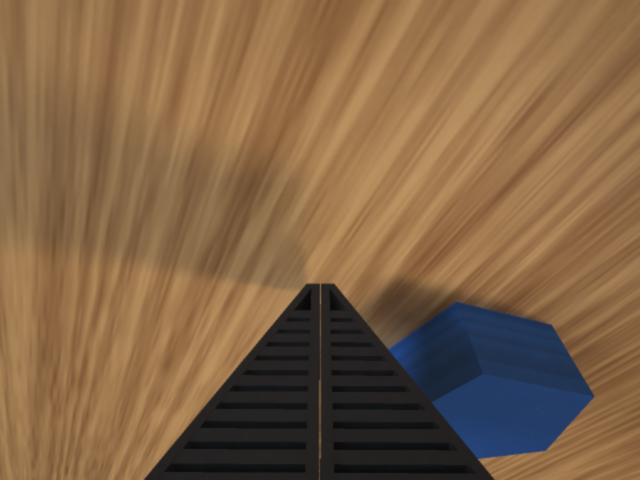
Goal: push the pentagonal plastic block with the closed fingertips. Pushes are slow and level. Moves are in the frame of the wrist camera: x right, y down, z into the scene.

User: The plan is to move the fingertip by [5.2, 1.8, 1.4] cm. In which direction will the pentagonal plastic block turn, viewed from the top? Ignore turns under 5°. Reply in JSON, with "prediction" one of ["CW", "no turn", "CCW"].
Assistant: {"prediction": "CW"}

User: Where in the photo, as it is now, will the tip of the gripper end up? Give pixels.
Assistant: [477, 351]

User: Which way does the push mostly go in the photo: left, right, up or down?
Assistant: right

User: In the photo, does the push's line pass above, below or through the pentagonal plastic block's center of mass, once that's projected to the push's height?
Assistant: Above it

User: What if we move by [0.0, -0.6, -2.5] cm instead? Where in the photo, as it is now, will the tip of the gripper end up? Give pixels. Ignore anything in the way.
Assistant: [320, 296]

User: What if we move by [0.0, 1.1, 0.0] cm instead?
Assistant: [320, 341]
